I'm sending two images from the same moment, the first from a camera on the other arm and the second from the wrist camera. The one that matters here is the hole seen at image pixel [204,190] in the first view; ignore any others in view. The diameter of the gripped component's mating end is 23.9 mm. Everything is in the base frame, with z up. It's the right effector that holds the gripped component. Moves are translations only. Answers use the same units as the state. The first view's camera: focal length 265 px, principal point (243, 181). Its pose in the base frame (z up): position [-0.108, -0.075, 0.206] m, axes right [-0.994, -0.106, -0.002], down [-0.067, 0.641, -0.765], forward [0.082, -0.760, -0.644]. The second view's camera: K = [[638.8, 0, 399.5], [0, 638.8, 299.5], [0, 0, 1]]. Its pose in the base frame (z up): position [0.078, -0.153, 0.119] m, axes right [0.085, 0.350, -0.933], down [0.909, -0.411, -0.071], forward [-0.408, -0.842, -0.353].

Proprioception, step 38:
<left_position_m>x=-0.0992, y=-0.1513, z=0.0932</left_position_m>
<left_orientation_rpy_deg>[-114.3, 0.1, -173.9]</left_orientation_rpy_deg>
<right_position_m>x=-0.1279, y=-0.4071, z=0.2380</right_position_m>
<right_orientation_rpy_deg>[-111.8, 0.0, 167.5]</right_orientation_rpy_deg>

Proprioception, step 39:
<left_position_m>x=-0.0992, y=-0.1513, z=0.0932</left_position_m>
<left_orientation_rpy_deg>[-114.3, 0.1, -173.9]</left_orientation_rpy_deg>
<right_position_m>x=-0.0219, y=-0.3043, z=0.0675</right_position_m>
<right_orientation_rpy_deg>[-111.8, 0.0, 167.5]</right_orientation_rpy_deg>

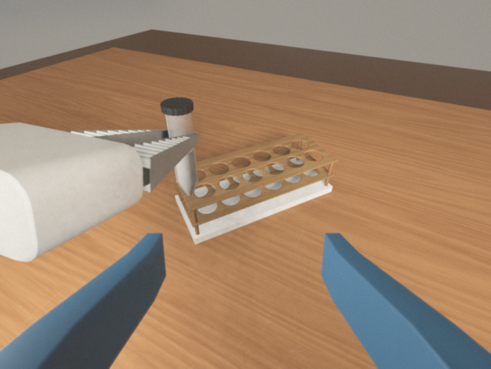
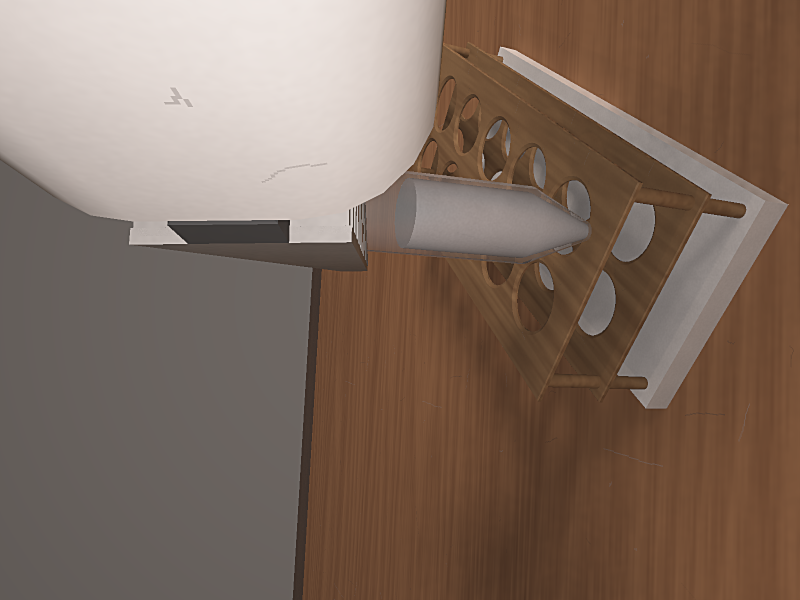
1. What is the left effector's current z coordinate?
0.0932 m
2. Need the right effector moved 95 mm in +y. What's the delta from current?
x=0.0000, y=0.0950, z=0.0000
